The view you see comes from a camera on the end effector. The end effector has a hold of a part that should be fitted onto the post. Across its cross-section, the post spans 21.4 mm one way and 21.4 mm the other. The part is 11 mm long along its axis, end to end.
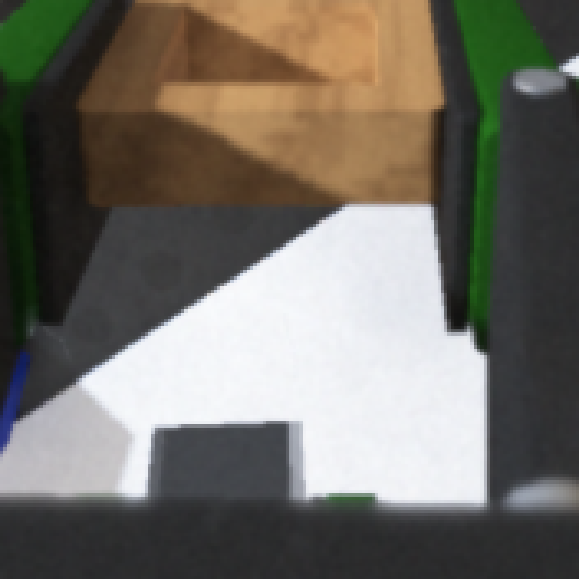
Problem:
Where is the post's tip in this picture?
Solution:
(225, 470)

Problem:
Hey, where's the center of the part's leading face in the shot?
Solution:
(275, 127)

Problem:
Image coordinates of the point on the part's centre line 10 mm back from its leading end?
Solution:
(272, 47)

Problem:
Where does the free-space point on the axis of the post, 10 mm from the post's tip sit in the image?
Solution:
(224, 414)

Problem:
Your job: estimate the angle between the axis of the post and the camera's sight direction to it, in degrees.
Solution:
44

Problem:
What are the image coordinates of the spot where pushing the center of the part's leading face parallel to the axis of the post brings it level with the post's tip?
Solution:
(277, 470)

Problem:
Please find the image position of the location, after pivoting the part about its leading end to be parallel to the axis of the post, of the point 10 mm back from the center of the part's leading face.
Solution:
(275, 50)

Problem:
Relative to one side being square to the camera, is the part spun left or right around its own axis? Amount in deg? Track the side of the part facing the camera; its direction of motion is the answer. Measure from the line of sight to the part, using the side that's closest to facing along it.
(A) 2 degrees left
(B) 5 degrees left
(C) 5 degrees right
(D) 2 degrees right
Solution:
B

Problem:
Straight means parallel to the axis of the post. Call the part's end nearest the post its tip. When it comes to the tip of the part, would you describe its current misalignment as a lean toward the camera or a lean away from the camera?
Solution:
Toward

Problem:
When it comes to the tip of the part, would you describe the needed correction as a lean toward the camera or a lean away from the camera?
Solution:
Away

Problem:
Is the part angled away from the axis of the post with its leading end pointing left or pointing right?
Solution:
Right

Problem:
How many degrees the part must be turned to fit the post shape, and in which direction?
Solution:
5° counterclockwise

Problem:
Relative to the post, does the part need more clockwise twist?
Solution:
No.
